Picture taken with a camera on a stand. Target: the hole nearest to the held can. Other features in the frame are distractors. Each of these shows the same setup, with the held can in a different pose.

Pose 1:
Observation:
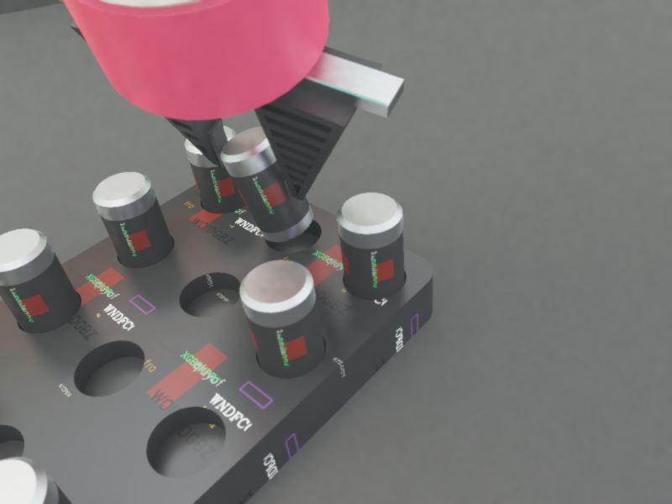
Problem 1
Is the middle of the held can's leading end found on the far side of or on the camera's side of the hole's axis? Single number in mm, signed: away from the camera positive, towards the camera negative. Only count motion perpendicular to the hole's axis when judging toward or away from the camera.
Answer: -2
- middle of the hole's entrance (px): (293, 233)
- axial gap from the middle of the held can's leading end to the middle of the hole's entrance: 6 mm

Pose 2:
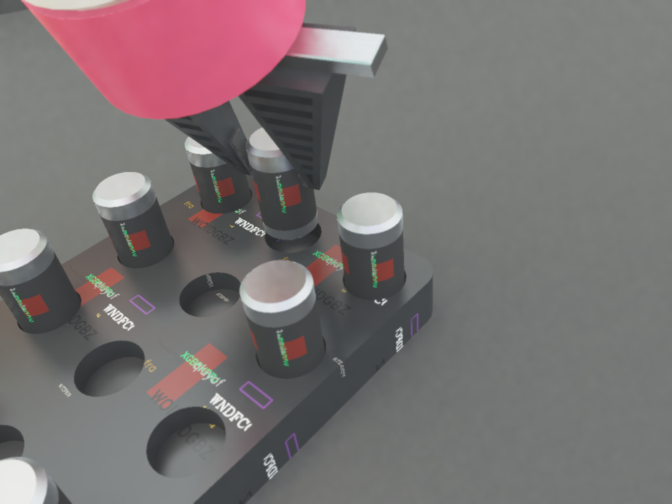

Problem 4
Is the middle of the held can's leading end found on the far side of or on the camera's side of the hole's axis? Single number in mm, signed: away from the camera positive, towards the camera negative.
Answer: 0
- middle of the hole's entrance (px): (293, 233)
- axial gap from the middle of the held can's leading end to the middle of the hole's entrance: 5 mm

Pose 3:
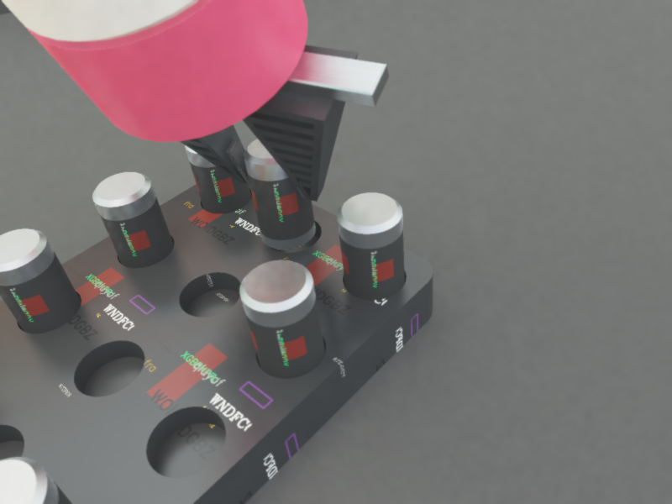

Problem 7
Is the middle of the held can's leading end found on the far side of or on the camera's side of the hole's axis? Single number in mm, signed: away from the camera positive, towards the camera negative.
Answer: -3
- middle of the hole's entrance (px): (293, 233)
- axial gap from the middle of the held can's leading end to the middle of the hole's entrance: 1 mm

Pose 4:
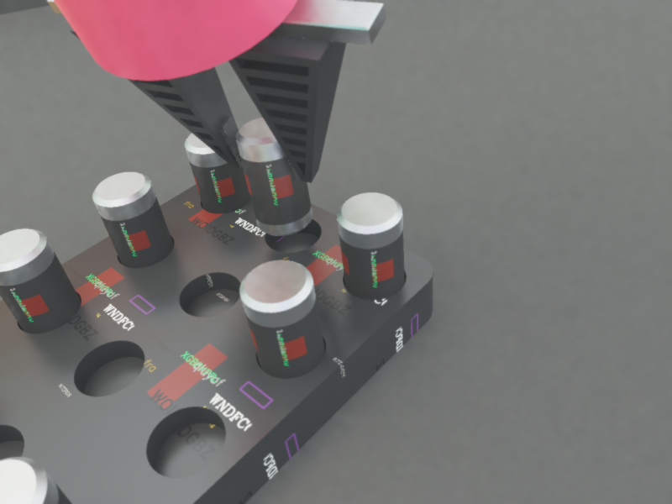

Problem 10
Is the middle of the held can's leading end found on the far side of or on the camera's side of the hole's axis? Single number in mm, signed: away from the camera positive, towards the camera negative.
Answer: -4
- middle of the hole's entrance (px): (293, 233)
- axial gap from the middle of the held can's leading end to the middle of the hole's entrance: 11 mm

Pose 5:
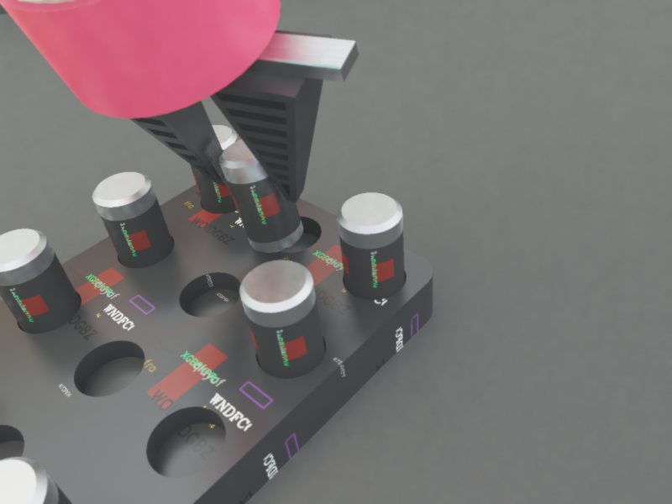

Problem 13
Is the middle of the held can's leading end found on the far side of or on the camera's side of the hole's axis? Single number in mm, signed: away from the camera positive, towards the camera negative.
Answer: -5
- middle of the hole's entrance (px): (293, 233)
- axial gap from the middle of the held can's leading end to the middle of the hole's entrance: 3 mm
